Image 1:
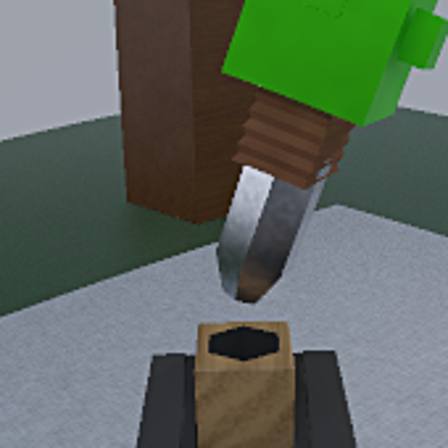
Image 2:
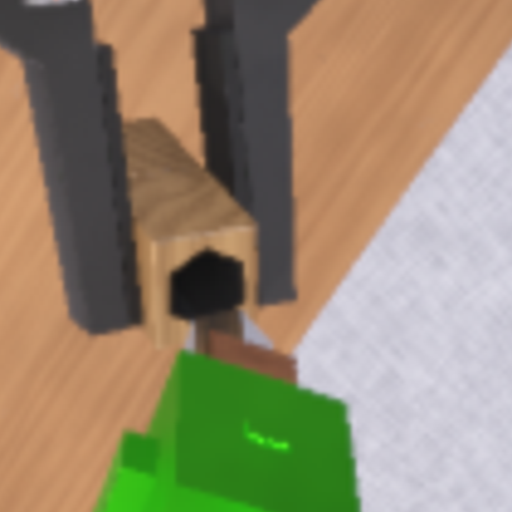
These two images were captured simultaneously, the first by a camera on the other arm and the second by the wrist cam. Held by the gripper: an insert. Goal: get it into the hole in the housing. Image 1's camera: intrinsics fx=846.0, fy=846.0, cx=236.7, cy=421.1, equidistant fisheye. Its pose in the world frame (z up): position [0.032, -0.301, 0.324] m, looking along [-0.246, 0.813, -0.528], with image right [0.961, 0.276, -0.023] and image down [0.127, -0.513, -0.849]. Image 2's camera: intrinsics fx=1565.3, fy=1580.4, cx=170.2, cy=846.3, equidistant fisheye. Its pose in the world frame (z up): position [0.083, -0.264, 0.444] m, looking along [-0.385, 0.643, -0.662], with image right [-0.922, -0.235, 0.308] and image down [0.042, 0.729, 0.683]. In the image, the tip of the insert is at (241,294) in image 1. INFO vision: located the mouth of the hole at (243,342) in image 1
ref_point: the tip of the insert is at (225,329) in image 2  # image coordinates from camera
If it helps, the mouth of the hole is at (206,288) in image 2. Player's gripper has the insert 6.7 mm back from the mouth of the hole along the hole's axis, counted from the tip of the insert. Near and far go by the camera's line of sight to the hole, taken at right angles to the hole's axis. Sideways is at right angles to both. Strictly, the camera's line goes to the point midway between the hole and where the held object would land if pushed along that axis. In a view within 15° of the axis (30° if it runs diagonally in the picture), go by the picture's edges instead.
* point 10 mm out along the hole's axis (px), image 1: (242,280)
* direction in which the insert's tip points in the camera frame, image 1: [-0.31, 0.81, 0.51]
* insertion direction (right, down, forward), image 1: [0.02, 0.85, 0.52]
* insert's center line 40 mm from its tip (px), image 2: (227,502)
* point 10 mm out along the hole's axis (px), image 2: (233,321)
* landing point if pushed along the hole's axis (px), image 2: (208,306)
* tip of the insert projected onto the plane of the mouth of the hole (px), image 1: (242,335)
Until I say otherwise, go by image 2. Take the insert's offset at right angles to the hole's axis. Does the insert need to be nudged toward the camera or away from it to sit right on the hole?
Toward it
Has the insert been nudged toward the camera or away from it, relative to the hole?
Away from it
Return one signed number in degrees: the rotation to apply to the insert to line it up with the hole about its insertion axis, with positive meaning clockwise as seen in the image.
-21
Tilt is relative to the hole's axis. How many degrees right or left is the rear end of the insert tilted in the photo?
16° left.
